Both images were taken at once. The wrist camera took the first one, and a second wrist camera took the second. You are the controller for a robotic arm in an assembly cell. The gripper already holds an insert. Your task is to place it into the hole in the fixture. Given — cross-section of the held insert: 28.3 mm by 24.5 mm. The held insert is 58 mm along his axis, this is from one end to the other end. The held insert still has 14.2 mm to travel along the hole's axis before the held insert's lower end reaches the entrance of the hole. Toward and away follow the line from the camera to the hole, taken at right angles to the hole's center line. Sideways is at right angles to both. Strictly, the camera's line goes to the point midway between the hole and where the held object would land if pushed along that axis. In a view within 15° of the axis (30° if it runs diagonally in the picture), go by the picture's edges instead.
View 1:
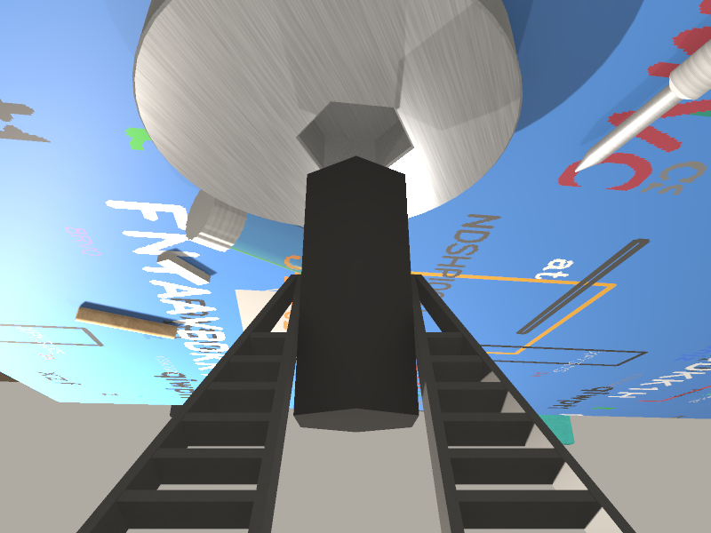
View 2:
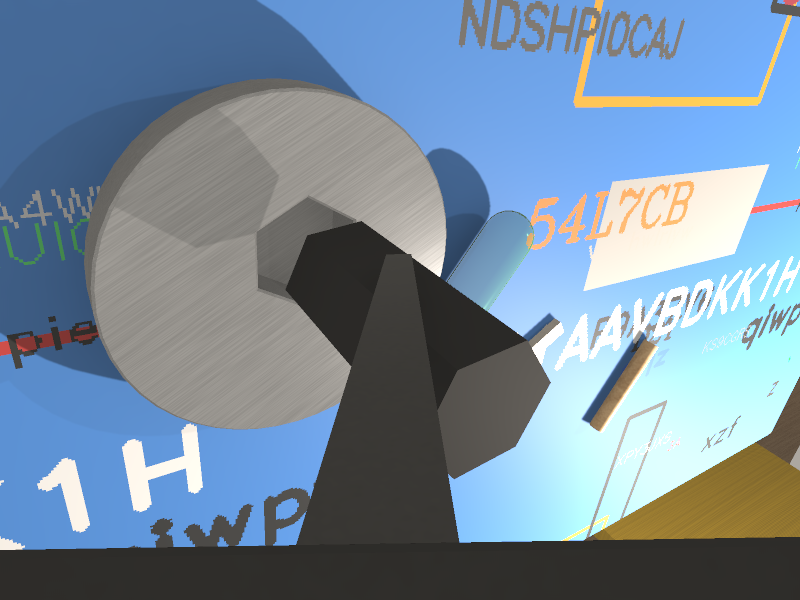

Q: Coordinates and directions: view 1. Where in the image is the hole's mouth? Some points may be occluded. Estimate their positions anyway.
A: (355, 142)
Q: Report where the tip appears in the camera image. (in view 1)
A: (356, 190)
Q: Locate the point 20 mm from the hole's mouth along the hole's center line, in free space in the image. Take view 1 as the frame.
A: (355, 204)
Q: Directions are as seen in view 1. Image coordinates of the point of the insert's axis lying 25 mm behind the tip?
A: (356, 276)
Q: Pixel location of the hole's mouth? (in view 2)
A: (307, 254)
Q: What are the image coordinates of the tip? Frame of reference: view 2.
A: (339, 273)
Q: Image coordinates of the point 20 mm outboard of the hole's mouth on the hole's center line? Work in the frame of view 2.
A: (341, 286)
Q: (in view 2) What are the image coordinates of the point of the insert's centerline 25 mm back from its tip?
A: (390, 320)
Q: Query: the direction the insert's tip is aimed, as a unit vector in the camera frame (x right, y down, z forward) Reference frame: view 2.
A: [-0.52, -0.43, 0.74]
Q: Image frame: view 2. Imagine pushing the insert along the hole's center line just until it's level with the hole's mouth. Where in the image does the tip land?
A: (316, 251)
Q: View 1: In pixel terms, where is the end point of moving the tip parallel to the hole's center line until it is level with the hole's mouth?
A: (356, 148)
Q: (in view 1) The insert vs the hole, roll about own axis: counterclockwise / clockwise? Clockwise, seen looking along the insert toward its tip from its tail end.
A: Clockwise
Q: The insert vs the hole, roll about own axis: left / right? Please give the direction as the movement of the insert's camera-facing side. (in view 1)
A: Right
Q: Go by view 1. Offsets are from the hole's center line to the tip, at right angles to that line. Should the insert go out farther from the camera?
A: No
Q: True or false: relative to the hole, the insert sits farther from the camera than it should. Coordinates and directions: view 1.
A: True
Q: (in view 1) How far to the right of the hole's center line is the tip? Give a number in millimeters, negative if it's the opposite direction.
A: 0
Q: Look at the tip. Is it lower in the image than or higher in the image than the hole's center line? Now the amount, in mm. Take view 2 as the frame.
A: Higher, 2 mm
